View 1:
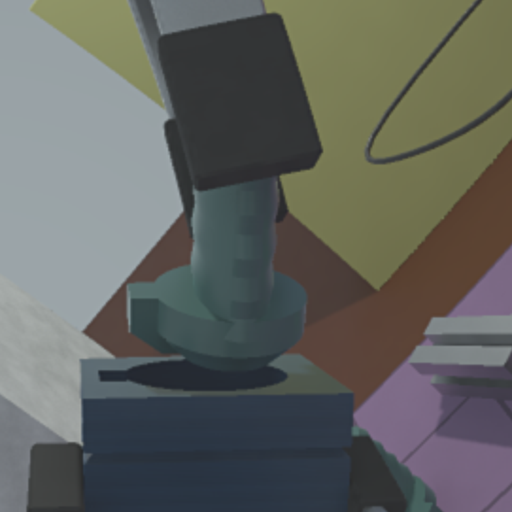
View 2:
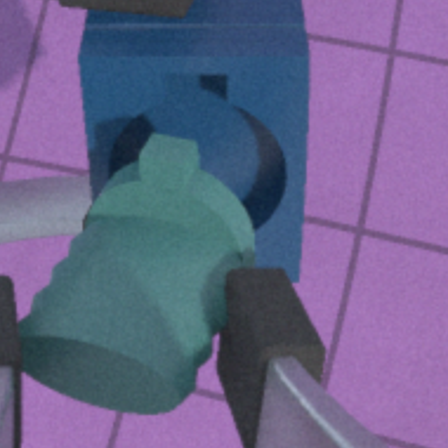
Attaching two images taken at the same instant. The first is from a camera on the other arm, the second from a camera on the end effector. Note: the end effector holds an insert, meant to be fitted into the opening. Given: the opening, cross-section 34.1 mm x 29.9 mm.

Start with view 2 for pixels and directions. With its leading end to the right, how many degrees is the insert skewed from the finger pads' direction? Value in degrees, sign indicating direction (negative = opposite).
29
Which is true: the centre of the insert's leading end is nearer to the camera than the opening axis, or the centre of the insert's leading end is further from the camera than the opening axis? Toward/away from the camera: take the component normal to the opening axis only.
further
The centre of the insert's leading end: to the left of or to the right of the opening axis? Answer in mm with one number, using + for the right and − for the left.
-1.6
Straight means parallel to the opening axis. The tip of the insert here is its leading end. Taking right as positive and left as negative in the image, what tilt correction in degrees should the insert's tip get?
-17°
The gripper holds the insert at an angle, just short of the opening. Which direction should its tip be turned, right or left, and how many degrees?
Left, 17 degrees
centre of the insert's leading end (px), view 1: (227, 348)
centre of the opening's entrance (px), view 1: (205, 373)
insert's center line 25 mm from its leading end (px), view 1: (234, 211)
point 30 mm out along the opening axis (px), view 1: (203, 204)
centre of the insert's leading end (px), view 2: (186, 211)
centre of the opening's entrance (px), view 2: (197, 175)
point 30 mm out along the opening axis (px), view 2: (191, 296)
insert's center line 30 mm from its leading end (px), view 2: (117, 331)
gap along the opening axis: 4.9 mm
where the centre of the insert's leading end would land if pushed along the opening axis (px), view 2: (187, 193)
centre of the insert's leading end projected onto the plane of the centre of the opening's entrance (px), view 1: (226, 375)
